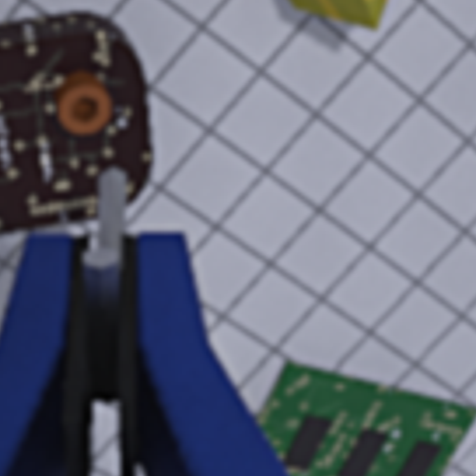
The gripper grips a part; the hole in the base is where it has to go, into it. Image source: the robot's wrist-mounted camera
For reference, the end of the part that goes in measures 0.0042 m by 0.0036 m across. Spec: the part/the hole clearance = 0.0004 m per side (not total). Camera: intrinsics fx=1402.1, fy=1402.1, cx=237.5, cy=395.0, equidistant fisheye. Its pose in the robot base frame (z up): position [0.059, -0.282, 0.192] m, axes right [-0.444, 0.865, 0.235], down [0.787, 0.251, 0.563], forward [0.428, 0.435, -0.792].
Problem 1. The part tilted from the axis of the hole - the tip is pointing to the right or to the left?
right
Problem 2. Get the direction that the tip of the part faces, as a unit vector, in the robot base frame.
[-0.12, 0.14, -0.98]
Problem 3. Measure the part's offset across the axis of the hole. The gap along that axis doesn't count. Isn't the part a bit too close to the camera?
Yes
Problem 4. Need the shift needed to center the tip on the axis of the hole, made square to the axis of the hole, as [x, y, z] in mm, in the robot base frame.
[2.0, 1.4, 0.0]
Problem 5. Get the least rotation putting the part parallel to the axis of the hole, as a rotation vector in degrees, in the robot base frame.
[-8, -7, 0]
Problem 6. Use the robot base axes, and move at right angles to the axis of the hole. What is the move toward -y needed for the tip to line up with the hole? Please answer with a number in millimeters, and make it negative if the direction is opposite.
-1.4
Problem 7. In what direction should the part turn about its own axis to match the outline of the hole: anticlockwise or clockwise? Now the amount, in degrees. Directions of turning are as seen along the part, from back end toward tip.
Unclear from this view: probably between 13° clockwise and 23° anticlockwise. A closer look or another angle would help.
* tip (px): [113, 179]
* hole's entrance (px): [85, 109]
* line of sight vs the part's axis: 29°
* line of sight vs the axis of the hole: 24°
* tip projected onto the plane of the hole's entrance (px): [82, 96]
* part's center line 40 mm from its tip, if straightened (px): [167, 325]
